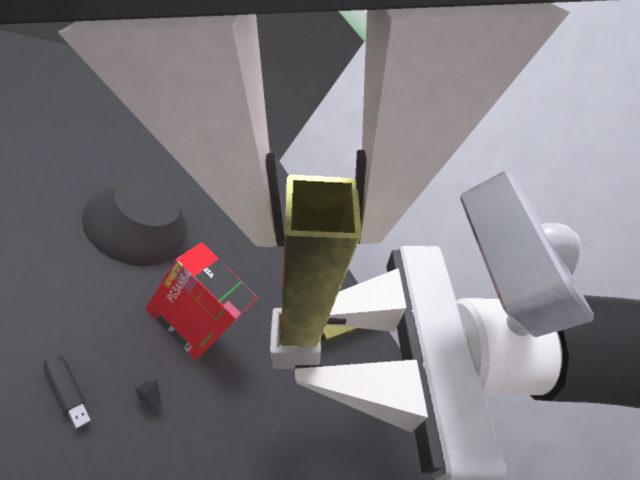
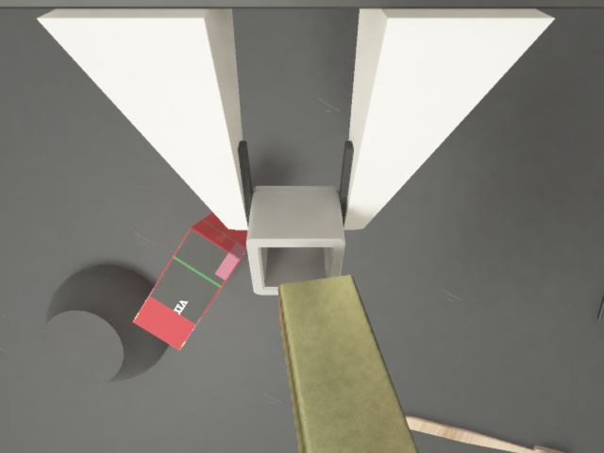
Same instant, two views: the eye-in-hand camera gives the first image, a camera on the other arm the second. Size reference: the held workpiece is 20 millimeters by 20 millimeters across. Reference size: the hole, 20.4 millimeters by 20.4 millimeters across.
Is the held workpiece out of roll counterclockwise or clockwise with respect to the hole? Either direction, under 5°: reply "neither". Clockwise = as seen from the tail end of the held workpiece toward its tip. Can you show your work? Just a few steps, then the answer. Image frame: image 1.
Across its tip, its midline runs from [280, 327] to [318, 328]
Matched to the hole, that would run from [280, 327] to [318, 328]
So it's rolled about 0°
=> neither
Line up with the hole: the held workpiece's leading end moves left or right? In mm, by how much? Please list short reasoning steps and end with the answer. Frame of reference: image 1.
Tip at [299, 327], hole at [295, 329]
Gap along the axis ≈ 12.7 mm
Pushed straight in, it lands at [299, 338]
Its miss has a component of 3.6 px right
Scale that way ≈ 1.77 px/mm
Offset = 3.6 / 1.77 = 2.0 mm
=> 2.0 mm left
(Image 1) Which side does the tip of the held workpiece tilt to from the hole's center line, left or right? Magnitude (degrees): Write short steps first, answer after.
Tip at [299, 327]
50 mm back along its center line: [306, 292]
If it were straight, that would be at [298, 275]
The difference has a component of 7.3 px right
At about 2.36 px/mm, that's 7.3 / 2.36 = 3.1 mm
Its tail end leans asin(3.1 / 50) = 4° that way, so its tip points left
=> 4° left
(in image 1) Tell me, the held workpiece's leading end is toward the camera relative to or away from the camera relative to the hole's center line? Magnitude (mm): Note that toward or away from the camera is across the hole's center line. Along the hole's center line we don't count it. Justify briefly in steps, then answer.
Image 1: tip at [299, 327], hole at [295, 329]
Image 2: tip at [315, 302], hole at [295, 270]
Let g be the gap along the axis, d the offset away from image 1's camera, and s the offset to the right in image 1
s ≈ 2.0 mm
In image 1 it looks 0.7 mm out along the axis: 0.44 g + 0.9 d - 0.01 s = 0.7
In image 2 it looks 8.9 mm out along the axis: 0.8 g + 0.03 d - 0.6 s = 8.9
Solving: g = 12.8 mm, d = -5.5 mm
=> 5.5 mm toward
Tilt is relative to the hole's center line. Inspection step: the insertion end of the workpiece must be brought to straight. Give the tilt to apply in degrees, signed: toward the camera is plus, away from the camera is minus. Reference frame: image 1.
10°
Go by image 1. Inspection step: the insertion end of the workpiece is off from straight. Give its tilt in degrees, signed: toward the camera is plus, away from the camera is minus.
-10°
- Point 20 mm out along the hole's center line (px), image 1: [295, 312]
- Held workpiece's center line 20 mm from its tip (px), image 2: [332, 373]
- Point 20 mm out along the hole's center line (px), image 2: [295, 331]
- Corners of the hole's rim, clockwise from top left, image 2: [260, 248], [331, 248], [326, 288], [264, 288]
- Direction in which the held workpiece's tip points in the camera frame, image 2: [-0.16, -0.66, 0.74]
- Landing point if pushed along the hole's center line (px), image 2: [313, 265]
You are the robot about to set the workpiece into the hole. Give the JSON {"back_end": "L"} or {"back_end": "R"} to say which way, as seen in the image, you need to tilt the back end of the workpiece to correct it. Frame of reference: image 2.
{"back_end": "L"}
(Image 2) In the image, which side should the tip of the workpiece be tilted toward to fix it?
Right
